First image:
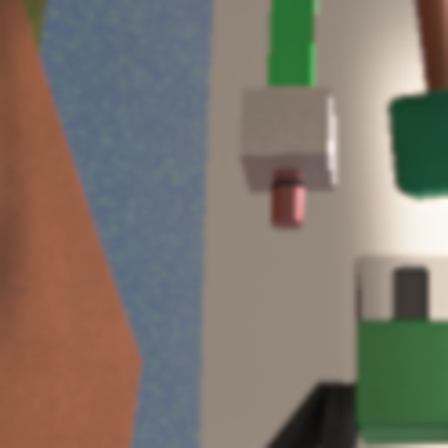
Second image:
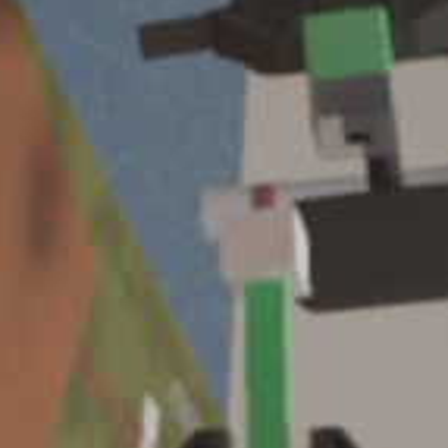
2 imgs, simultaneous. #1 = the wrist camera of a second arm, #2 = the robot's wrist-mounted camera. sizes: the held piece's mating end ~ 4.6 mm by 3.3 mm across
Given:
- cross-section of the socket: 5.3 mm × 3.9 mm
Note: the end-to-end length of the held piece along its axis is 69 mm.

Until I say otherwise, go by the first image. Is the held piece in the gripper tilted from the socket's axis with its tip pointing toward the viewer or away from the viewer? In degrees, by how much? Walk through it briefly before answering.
Tip at (287, 224)
30 mm back along its center line: (291, 46)
If it were straight, that would be at (294, 42)
The difference has a component of 3.7 px away from the viewer
At about 3.35 px/mm, that's 3.7 / 3.35 = 1.1 mm
Its rear end leans asin(1.1 / 30) = 2° that way, so its tip points toward the viewer
Answer: 2° toward
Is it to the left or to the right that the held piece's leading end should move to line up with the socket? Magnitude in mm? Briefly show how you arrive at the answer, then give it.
Tip at (287, 224), socket at (411, 270)
Gap along the axis ≈ 6.0 mm
Pushed straight in, it lands at (285, 264)
Its miss has a component of 125.8 px to the left
Scale that way ≈ 7.13 px/mm
Offset = 125.8 / 7.13 = 17.6 mm
Answer: 17.6 mm right
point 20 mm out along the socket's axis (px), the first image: (410, 142)
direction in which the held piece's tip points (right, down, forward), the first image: [0.02, 0.95, -0.31]
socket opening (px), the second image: (357, 138)
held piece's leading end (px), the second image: (263, 187)
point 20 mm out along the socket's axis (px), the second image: (367, 240)
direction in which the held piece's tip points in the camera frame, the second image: [-0.01, -0.94, 0.33]
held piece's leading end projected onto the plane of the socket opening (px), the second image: (262, 158)
